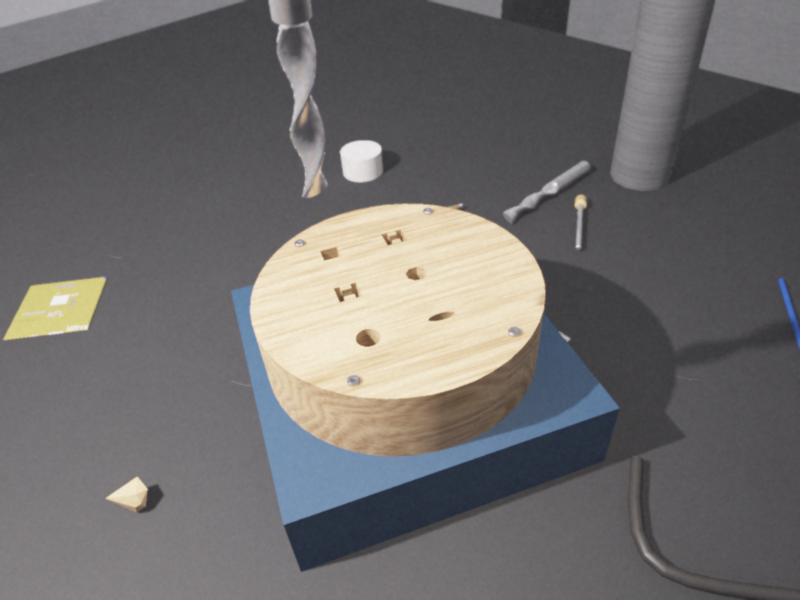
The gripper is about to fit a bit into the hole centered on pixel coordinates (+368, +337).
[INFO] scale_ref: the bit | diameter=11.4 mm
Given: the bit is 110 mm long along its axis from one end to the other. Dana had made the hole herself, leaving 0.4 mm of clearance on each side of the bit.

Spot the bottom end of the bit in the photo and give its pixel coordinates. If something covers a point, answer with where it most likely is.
[314, 189]
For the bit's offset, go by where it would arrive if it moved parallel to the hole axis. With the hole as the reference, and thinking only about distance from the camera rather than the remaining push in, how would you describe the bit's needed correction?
Further from the camera
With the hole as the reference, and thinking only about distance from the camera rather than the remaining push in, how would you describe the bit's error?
Closer to the camera than the target
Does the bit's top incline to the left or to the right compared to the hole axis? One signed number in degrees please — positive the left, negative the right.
-2
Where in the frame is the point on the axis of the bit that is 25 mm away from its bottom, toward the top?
[306, 129]
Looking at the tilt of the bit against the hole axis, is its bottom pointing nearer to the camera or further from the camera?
Further
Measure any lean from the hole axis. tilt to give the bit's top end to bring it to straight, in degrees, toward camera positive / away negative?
-7°
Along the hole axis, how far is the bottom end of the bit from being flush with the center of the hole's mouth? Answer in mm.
90.0 mm
